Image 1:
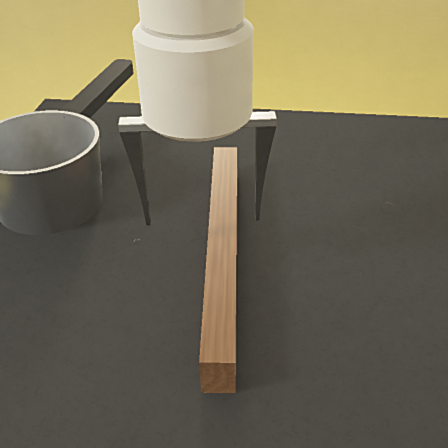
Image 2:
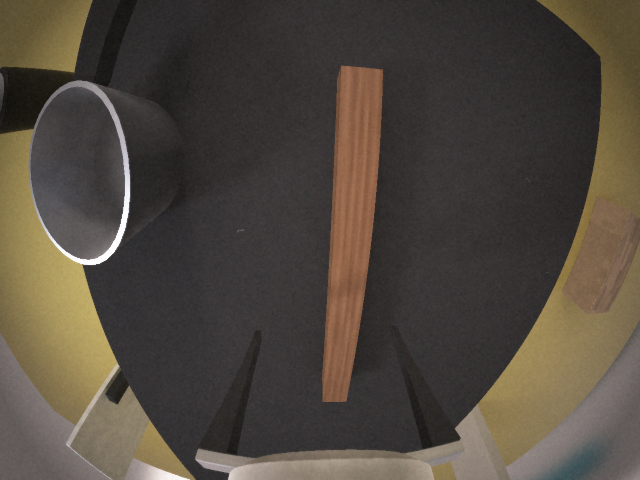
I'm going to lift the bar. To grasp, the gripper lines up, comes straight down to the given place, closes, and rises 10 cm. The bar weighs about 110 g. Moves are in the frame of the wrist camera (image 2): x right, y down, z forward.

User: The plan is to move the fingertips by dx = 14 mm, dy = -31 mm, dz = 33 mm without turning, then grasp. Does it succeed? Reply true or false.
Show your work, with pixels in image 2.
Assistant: Open fingertips: [289, 276] and [399, 271]
Their height above the table: 12 mm
Way in: clear.
The fingers overlap it by 18 mm from their tips.
Width at the pads: 22 mm
Once gripped, the pads press on it head-on.
Weight: about 110 g
Center of mass: [345, 276], 0 mm horizontally from the middle of where it's gripped
The pads can hold that.
Answer: true
